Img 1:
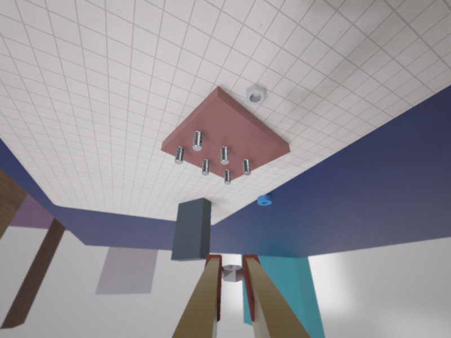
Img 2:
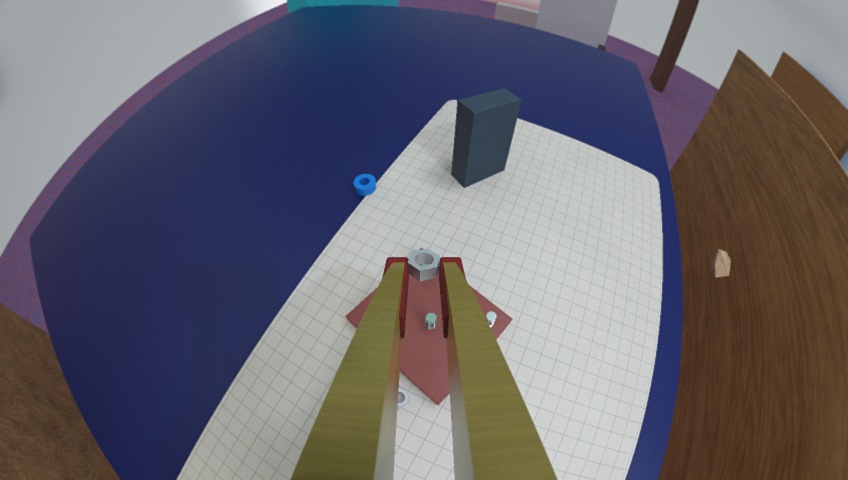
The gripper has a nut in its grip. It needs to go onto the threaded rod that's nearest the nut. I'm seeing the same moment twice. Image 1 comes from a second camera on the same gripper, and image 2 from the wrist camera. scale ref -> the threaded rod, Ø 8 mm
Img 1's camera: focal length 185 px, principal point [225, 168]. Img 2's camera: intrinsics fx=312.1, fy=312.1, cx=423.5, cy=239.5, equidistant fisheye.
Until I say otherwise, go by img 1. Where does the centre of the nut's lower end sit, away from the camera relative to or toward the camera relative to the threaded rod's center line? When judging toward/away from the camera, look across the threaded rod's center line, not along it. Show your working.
Img 1: leading end at [232, 267], threaded rod at [224, 162]
Img 2: leading end at [423, 270], threaded rod at [431, 317]
Let g be the gap along the axis, d the offset away from img 1's camera, and s the offset to the right in img 1
s ≈ 5.3 mm
In img 1 it looks 68.9 mm out along the axis: 0.83 g + 0.55 d - 0.01 s = 68.9
In img 2 it looks 21.1 mm out along the axis: 0.34 g + 0.94 d - 0.08 s = 21.1
Solving: g = 89.3 mm, d = -9.4 mm
Answer: toward
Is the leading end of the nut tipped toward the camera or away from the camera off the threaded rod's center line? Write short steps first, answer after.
If it were straight, the nut would be seen about 87° from end-on
It's seen about 104° from end-on
Its tail end leans 104 - 87 = 17° away from the camera, so its leading end points toward the camera
Answer: toward
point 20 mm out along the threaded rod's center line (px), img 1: [224, 181]
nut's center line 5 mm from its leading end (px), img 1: [232, 275]
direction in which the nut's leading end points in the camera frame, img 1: [0.01, -0.97, 0.25]
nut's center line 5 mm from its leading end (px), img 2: [424, 262]
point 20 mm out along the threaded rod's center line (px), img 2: [431, 307]
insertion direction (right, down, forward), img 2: [0.00, 0.56, 0.83]
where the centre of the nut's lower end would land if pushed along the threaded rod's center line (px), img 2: [423, 329]
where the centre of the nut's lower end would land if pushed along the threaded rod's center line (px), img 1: [230, 157]
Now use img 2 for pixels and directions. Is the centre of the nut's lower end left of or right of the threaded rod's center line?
left
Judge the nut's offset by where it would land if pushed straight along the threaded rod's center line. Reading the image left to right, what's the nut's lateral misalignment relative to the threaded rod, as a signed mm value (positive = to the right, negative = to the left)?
-4.9 mm
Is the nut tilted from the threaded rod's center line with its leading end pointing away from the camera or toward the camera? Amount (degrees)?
toward, 17°
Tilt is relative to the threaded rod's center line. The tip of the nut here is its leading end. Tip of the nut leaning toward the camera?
Yes
